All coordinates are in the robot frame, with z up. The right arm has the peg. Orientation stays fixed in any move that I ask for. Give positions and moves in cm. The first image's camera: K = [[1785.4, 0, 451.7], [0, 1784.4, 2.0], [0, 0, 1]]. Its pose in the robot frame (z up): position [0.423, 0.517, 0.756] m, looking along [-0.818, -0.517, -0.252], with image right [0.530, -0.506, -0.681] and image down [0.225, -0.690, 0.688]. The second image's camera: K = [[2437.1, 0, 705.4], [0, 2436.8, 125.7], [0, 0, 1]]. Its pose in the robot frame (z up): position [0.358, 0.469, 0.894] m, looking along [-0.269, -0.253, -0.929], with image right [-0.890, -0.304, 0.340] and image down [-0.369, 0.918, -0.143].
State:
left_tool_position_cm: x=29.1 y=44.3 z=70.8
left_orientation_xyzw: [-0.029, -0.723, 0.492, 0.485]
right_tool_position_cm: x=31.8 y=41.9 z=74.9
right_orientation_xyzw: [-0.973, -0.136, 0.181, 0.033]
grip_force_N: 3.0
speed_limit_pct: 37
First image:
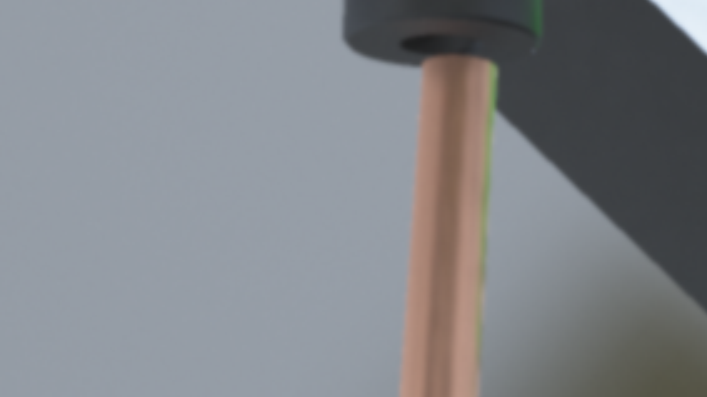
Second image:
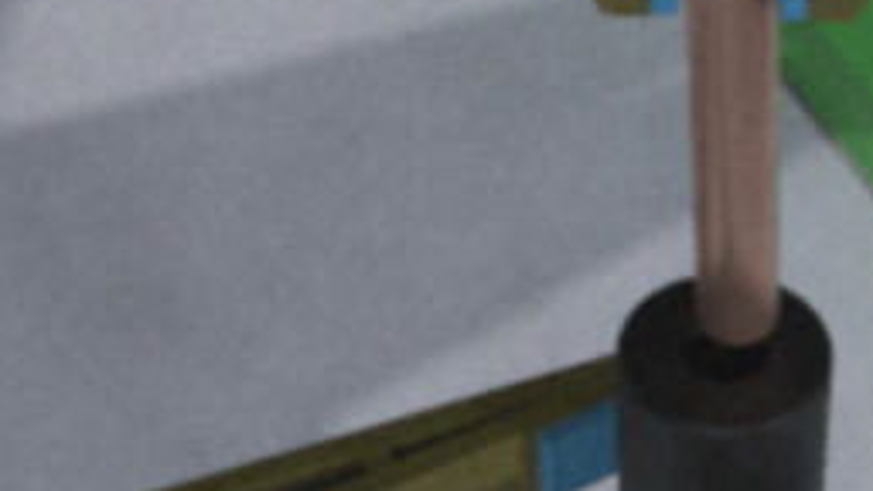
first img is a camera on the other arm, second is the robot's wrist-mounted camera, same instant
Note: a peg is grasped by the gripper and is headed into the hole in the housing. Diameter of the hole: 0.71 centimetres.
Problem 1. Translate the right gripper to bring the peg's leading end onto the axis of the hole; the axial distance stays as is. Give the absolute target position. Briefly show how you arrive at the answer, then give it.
Now at x=31.8 y=41.9 z=74.9
Move by x=0.1 y=0.2 z=0.1
x: 31.8 + 0.1 = 31.9
y: 41.9 + 0.2 = 42.1
z: 74.9 + 0.1 = 75.0
So: x=31.9 y=42.1 z=75.0
